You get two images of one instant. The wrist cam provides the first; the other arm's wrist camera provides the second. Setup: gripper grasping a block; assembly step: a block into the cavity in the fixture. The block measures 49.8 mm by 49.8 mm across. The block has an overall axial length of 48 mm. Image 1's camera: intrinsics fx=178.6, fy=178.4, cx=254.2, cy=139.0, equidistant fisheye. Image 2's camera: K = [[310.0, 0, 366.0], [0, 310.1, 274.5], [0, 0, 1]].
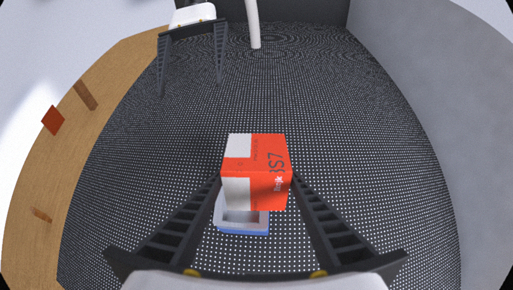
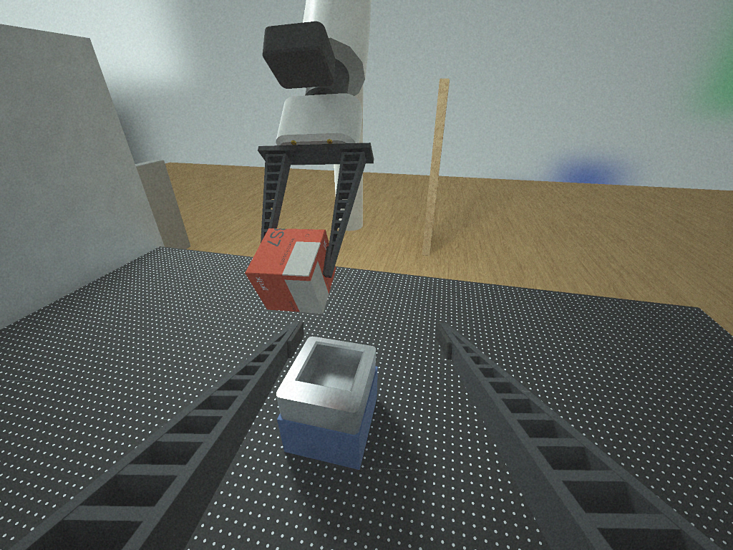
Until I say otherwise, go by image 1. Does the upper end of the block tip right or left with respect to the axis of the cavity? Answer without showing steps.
Right

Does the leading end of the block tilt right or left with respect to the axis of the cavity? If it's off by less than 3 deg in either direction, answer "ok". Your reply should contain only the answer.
Left

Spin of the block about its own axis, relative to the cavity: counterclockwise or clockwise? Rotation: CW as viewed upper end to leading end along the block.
Counterclockwise

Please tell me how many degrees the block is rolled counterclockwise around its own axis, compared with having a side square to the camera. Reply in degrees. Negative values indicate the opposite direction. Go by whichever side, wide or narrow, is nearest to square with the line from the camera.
0

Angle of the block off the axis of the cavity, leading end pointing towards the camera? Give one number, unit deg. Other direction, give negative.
18

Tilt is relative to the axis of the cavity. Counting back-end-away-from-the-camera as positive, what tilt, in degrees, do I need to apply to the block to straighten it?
-18 degrees

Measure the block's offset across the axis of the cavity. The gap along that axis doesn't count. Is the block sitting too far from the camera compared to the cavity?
No

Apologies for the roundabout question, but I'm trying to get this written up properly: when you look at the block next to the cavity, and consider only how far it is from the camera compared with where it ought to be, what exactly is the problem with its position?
It's too close to the camera
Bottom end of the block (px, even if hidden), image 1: (256, 189)
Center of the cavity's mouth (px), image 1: (241, 204)
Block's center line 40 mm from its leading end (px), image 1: (256, 158)
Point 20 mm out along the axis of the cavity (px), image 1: (239, 199)
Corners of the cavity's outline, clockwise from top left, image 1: (226, 186), (260, 188), (259, 222), (221, 220)
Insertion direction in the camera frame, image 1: [0.06, 0.59, 0.80]
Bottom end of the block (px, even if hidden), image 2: (303, 288)
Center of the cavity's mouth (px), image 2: (332, 363)
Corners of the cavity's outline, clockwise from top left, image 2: (317, 342), (363, 350), (349, 389), (297, 379)
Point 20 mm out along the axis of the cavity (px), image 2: (330, 348)
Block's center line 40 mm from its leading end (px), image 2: (290, 257)
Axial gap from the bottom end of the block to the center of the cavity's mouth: 8.0 cm
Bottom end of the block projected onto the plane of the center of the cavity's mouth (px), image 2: (311, 355)
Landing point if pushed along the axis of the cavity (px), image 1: (259, 209)
